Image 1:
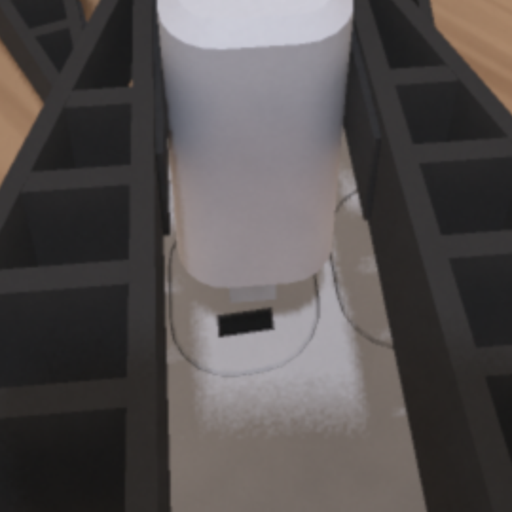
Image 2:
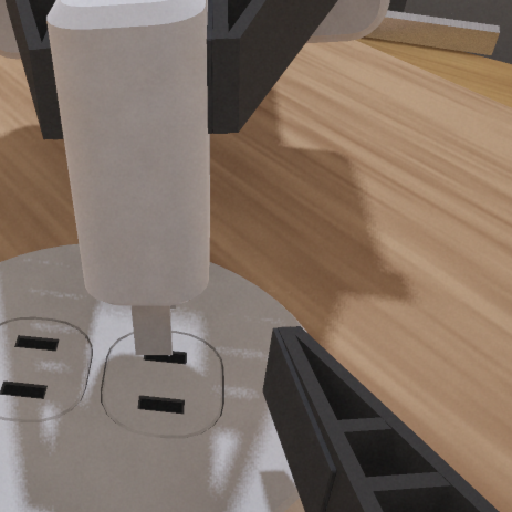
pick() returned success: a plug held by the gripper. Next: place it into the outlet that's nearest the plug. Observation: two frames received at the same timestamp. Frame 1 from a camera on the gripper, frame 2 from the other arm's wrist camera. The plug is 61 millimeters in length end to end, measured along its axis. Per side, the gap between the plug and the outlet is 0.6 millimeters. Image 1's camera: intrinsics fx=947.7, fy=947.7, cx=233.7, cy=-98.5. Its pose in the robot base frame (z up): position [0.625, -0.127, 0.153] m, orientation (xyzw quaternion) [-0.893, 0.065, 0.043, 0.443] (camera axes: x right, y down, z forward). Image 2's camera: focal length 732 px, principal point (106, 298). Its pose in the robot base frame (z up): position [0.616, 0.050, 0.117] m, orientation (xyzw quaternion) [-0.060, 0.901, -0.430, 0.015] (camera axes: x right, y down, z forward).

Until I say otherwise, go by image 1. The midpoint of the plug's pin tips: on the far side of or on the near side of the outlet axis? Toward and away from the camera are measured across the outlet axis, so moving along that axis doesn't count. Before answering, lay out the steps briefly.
Image 1: leading end at (248, 256), outlet at (241, 282)
Image 2: leading end at (156, 329), outlet at (163, 379)
Let g be the gap along the axis, d the offset away from image 1's camera, and s the offset to the right in image 1
s ≈ 1.8 mm
In image 1 it looks 3.2 mm out along the axis: 0.52 g + 0.85 d - 0.01 s = 3.2
In image 2 it looks 8.7 mm out along the axis: 0.71 g - 0.7 d - 0.09 s = 8.7
Solving: g = 10.1 mm, d = -2.4 mm
Final answer: near side
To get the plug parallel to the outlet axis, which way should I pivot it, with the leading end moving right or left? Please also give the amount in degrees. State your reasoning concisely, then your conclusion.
Leading end at (248, 256)
30 mm back along its center line: (247, 119)
If it were straight, that would be at (218, 121)
The difference has a component of 29.2 px right
At about 8.04 px/mm, that's 29.2 / 8.04 = 3.6 mm
Its upper end leans asin(3.6 / 30) = 7° that way, so its leading end points left
Final answer: right, 7°
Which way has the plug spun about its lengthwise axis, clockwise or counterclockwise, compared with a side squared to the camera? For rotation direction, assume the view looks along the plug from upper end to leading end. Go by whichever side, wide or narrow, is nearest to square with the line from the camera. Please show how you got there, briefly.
Across its leading end, its midline runs from (226, 257) to (270, 254)
Square to the camera, that would run from (226, 256) to (270, 256)
So it's rolled about 5° counterclockwise
Final answer: counterclockwise
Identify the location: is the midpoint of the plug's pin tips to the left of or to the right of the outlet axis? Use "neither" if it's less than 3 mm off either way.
neither
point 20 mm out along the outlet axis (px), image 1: (223, 204)
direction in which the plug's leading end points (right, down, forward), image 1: [0.01, 0.79, 0.61]
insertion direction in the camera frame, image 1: [0.13, 0.79, 0.60]
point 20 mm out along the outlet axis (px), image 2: (172, 295)
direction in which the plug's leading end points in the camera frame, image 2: [0.10, 0.79, 0.61]
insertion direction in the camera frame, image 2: [-0.02, 0.78, 0.63]
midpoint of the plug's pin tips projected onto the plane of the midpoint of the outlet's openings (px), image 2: (153, 370)
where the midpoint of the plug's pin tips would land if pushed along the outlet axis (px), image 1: (256, 293)
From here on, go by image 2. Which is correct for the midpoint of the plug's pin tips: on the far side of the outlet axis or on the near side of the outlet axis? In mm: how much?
far side, 2.2 mm
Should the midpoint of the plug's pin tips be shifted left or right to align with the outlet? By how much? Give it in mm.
right, 2.1 mm
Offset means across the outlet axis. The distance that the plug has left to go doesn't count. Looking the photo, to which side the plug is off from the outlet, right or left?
Left
